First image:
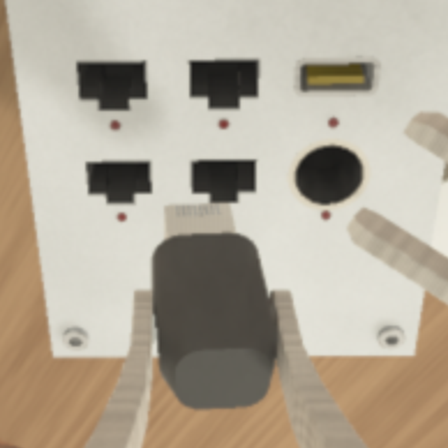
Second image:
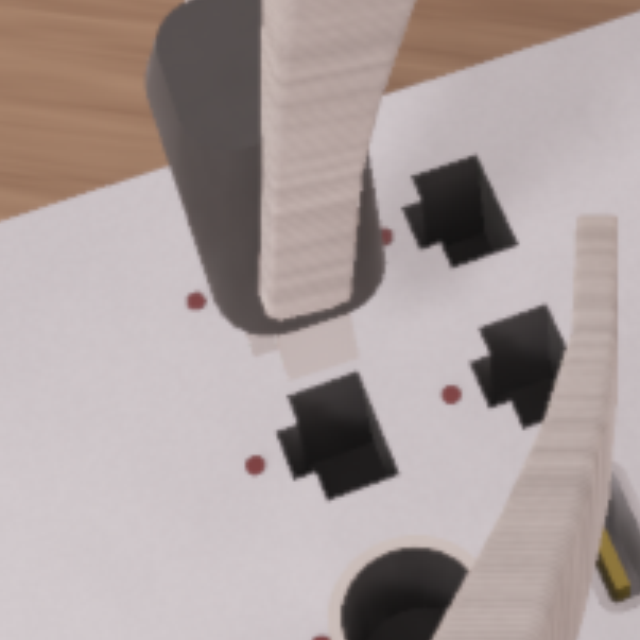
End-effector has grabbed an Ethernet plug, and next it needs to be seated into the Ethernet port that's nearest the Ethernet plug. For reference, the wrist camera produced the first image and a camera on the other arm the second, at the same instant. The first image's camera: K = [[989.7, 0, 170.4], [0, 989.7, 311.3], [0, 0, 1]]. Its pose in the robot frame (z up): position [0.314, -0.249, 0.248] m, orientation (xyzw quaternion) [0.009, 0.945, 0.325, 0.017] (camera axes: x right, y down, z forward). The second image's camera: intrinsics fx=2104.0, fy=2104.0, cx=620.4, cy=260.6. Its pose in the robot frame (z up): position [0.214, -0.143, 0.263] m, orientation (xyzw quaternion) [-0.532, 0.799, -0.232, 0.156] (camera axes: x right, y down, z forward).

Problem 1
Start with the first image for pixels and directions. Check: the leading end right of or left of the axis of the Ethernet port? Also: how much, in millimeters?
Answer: Left, 5 mm
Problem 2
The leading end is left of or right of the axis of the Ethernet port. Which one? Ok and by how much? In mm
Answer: Left, 5 mm
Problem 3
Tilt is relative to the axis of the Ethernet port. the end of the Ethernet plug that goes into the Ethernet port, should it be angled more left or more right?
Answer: right
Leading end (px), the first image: x=196, y=219
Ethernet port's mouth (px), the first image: x=223, y=176
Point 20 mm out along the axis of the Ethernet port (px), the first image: x=225, y=235
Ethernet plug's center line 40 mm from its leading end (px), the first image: x=221, y=369
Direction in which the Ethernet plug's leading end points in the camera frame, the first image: [-0.07, -0.62, 0.78]
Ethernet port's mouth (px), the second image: x=342, y=434
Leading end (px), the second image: x=305, y=316
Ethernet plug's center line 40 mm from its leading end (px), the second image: x=248, y=80
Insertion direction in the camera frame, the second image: [0.00, 0.54, 0.84]
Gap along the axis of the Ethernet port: 14 mm
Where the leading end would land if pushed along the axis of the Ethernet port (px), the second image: x=324, y=392
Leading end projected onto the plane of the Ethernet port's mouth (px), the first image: x=196, y=177
